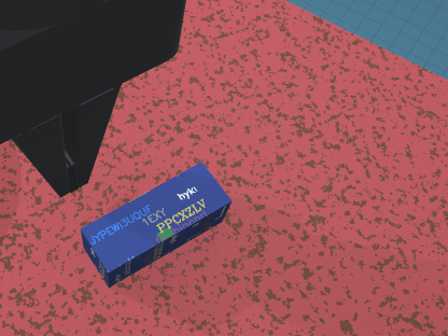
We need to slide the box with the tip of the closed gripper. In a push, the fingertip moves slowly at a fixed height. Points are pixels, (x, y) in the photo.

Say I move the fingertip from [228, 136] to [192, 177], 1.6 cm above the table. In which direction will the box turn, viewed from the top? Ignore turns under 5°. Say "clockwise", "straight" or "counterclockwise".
straight
